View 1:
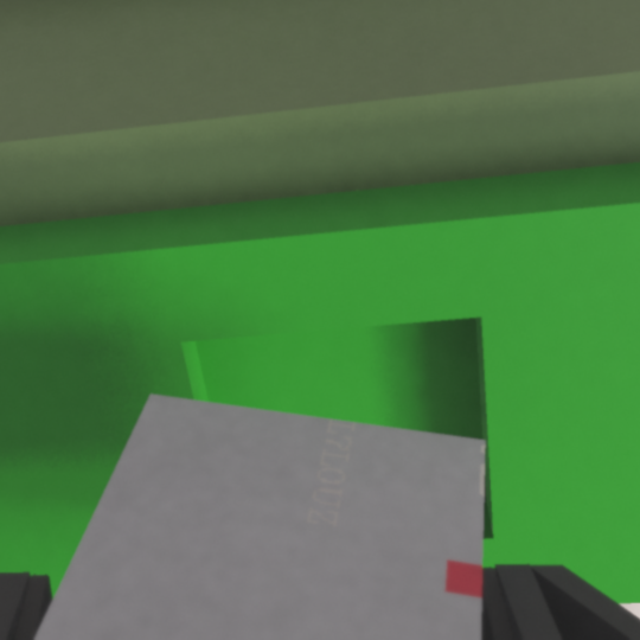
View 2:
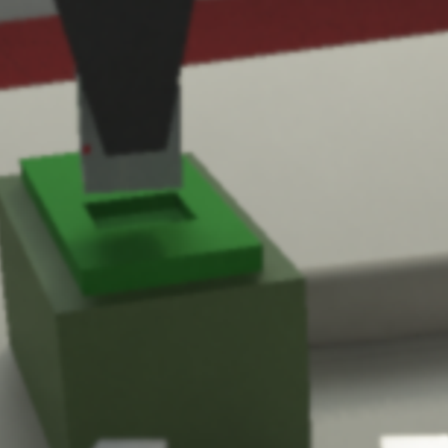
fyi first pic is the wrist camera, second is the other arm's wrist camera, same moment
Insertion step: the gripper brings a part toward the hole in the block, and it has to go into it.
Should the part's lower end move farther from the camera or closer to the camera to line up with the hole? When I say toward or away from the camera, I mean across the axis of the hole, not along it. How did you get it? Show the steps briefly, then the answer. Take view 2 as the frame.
View 2: leading end at [129, 170], hole at [138, 211]
View 1: leading end at [310, 534], hole at [344, 445]
Let g be the gap along the axis, d the offset away from view 2's camera, and s the offset to the right in view 2
s ≈ -1.1 mm
In view 2 it looks 8.0 mm out along the axis: 0.95 g + 0.31 d = 8.0
In view 1 it looks -2.1 mm across the axis (right is positive): 1.0 d - 0.09 s = -2.1
Solving: g = 9.1 mm, d = -2.2 mm
=> farther
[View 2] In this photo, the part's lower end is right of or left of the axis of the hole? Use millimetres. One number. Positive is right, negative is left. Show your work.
Leading end at [129, 170], hole at [138, 211]
Gap along the axis ≈ 9.1 mm
Pushed straight in, it lands at [133, 215]
Its miss has a component of 5.8 px left
Scale that way ≈ 5.12 px/mm
Offset = 5.8 / 5.12 = 1.1 mm
=> -1.1
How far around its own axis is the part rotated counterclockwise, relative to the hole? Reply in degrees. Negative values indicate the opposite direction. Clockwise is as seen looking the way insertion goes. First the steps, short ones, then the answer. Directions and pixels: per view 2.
Across its leading end, its midline runs from [81, 173] to [177, 167]
Matched to the hole, that would run from [82, 175] to [176, 164]
So it's rolled about 8° clockwise
=> -8
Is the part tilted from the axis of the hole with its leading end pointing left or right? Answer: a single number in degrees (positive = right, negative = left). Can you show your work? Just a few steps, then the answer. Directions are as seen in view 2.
Leading end at [129, 170]
10 mm back along its center line: [128, 122]
If it were straight, that would be at [125, 120]
The difference has a component of 2.1 px right
At about 5.26 px/mm, that's 2.1 / 5.26 = 0.4 mm
Its tail end leans asin(0.4 / 10) = 2° that way, so its leading end points left
=> -2
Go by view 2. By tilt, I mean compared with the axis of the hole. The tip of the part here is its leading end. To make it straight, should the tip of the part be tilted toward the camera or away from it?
The tip should be tilted 9° toward the camera.
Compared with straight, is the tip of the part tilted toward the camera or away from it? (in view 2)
The tip is tilted 9° away from the camera.
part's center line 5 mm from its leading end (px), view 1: [295, 605]
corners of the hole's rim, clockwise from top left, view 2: [81, 203], [175, 191], [198, 219], [99, 232]
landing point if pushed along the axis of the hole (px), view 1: [313, 430]
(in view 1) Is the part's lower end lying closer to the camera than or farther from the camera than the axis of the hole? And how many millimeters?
1.3 mm closer
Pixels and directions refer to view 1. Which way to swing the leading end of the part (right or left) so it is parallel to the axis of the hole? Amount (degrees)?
9° left
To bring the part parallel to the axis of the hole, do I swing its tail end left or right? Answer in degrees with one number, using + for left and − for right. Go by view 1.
-9
